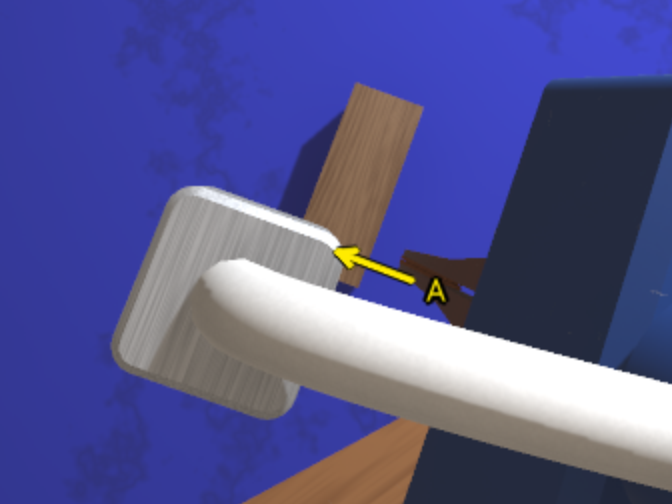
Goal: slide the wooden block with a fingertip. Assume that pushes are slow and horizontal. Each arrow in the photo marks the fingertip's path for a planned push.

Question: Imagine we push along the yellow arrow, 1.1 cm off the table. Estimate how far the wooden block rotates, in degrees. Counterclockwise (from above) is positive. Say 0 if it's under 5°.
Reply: -17
